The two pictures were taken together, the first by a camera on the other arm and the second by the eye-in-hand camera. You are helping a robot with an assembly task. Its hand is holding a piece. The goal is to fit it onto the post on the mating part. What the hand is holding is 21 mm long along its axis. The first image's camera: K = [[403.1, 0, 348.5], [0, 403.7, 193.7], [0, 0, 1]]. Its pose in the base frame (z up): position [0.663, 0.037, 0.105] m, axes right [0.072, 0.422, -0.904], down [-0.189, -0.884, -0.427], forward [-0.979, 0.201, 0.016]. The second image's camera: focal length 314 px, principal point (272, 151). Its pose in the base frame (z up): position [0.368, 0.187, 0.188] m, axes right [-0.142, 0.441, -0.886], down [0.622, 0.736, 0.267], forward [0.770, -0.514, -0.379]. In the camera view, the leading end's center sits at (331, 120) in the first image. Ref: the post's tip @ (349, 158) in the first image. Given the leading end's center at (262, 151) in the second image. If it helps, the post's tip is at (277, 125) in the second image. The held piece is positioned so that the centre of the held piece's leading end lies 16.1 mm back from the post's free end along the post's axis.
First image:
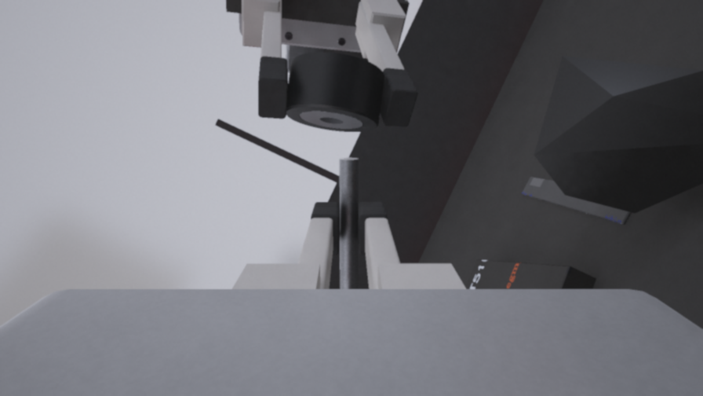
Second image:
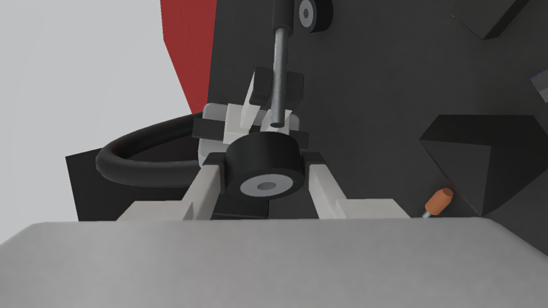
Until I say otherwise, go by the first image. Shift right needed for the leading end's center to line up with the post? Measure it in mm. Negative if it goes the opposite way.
+7

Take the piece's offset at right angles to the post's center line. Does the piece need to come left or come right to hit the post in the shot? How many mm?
Right, 7 mm

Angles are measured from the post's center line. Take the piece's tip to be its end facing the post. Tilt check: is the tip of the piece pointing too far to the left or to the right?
left

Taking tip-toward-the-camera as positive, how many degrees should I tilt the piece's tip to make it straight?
-15 degrees

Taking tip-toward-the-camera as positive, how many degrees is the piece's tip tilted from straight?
15 degrees
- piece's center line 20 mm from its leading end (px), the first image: (337, 74)
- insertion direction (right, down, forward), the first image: [0.00, 0.98, 0.20]
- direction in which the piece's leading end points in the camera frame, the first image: [-0.13, 0.99, -0.06]
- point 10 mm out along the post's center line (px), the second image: (276, 142)
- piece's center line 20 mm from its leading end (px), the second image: (266, 184)
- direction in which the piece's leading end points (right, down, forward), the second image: [-0.12, -0.86, 0.50]
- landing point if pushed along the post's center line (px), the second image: (264, 123)
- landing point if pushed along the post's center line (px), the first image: (331, 158)
